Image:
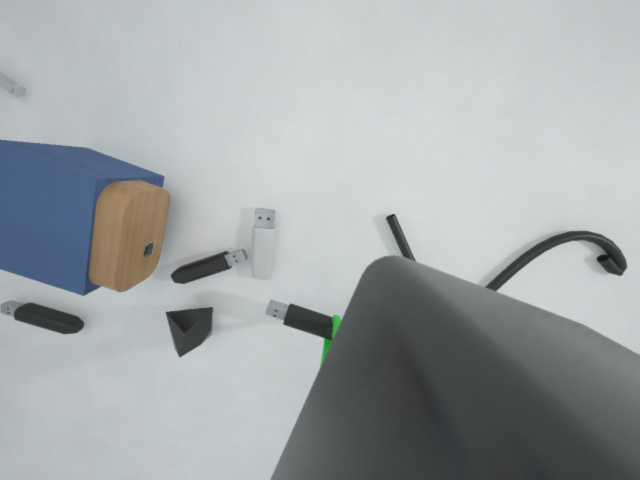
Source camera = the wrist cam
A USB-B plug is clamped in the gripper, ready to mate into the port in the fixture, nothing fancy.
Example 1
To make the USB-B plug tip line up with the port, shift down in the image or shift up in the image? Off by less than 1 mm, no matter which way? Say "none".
Up

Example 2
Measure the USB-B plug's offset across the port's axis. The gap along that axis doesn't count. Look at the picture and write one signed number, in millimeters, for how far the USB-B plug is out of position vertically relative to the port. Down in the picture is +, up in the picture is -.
+9.5 mm

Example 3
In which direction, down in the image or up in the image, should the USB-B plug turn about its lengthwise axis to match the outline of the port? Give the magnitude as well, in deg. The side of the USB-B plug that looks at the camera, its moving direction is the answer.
Unclear from this view: probably between 10° up and 23° down. I'd look again from closer, or from another side.

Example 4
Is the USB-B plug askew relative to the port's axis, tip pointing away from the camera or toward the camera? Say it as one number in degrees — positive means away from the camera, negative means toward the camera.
2

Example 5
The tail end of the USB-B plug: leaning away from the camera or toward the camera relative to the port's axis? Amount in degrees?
Toward, 2°

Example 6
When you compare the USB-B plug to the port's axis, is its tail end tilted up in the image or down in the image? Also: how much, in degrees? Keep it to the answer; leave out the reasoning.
0°

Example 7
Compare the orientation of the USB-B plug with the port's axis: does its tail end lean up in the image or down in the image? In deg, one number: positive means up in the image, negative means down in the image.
0

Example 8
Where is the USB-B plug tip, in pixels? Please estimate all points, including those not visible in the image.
(267, 307)

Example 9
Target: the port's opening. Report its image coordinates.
(148, 249)

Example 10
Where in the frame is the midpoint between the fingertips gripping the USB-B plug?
(332, 326)

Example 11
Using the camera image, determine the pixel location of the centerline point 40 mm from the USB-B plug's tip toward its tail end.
(329, 327)

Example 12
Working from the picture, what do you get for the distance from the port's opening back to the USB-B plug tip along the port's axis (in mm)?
77.2 mm

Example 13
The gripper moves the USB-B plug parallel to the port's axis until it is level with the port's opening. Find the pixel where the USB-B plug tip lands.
(142, 265)

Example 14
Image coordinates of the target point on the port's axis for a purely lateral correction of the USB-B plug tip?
(273, 292)

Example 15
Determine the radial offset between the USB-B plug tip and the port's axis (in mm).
9.7 mm
